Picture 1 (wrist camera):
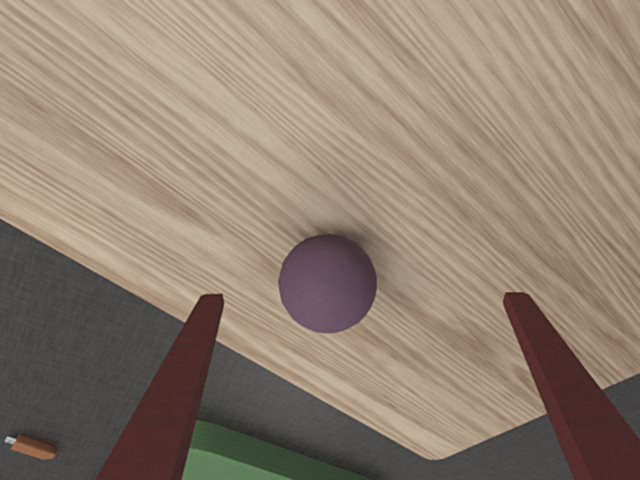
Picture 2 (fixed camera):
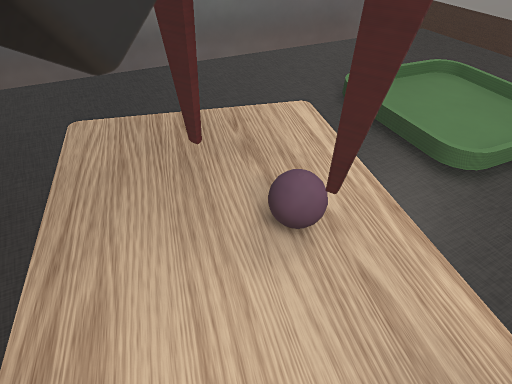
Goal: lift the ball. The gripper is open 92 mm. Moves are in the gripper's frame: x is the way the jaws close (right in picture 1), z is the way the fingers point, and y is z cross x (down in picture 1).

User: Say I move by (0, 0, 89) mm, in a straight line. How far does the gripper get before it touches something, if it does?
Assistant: About 85 mm

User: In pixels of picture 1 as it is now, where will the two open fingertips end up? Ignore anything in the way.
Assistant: (257, 168) and (447, 165)

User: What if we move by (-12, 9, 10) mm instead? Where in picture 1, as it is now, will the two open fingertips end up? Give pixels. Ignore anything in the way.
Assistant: (198, 296) and (454, 295)

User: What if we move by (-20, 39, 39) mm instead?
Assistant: (209, 298) and (413, 297)

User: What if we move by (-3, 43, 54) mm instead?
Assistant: (251, 283) and (443, 282)

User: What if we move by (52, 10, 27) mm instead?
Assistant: (373, 266) and (613, 264)
